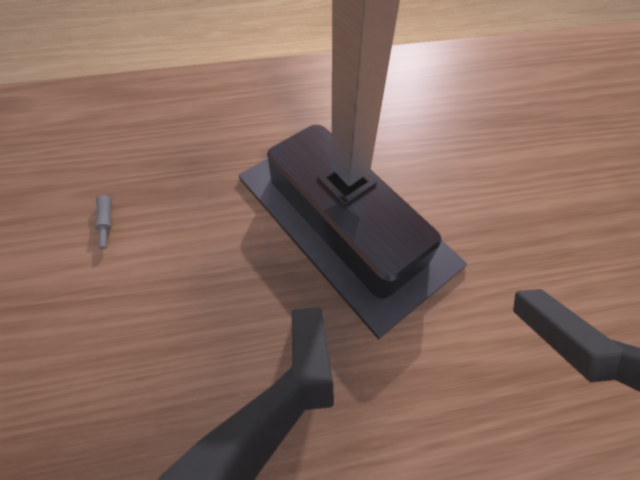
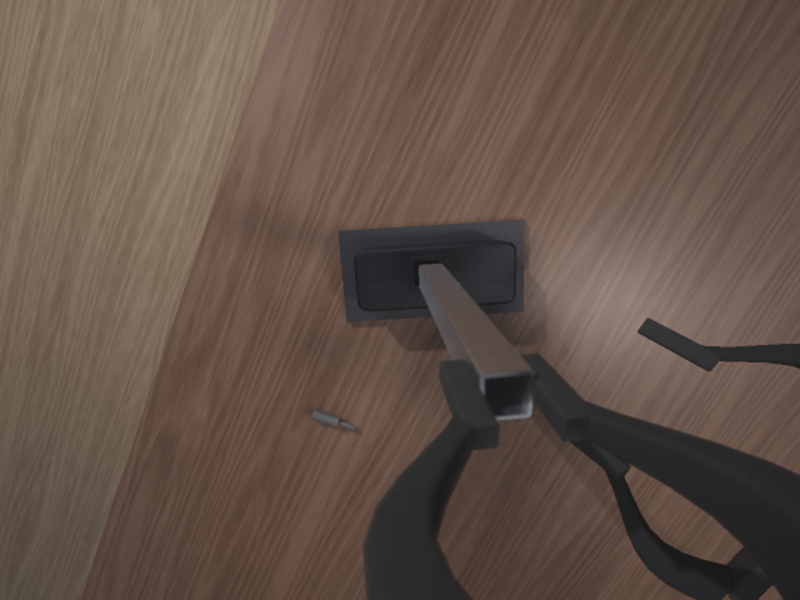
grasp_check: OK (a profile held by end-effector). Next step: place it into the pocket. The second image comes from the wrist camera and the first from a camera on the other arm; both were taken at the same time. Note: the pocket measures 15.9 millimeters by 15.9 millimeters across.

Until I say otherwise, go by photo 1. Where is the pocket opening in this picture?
(347, 179)
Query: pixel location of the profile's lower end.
(350, 168)
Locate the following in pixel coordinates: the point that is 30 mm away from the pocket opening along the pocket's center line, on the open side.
(351, 139)
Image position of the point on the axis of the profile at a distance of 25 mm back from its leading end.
(353, 138)
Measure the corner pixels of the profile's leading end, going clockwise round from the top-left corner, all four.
(330, 166), (352, 151), (371, 170), (348, 186)
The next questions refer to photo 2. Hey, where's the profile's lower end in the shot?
(431, 276)
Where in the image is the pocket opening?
(427, 273)
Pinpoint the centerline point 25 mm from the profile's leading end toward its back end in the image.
(438, 287)
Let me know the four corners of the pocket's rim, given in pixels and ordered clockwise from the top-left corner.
(414, 262), (439, 260), (439, 285), (415, 286)
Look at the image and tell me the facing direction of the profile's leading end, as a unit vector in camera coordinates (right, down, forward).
[-0.08, -0.32, 0.95]
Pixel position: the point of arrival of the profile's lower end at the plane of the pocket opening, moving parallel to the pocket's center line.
(429, 273)
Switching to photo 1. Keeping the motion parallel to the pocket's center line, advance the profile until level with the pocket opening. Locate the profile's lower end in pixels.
(349, 181)
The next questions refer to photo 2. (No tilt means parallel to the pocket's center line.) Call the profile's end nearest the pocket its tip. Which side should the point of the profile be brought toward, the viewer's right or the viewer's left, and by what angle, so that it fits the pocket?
The viewer's right, 4.7°
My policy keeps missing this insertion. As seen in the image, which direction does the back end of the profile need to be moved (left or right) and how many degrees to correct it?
Left, 4.7 degrees
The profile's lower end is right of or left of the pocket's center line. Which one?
right
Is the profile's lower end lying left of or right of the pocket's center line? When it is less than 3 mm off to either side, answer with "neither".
neither
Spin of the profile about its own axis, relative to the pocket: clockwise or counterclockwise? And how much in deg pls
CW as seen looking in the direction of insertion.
0.4 deg clockwise
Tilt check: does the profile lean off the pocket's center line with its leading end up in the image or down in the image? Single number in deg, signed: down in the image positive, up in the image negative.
-6.0
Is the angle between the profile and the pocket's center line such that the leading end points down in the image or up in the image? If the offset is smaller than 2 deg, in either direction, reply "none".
up
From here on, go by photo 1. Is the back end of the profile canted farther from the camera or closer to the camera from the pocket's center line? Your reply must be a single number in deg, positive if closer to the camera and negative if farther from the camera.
7.5
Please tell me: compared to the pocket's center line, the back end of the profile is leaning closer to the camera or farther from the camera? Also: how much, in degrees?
7.5 deg closer
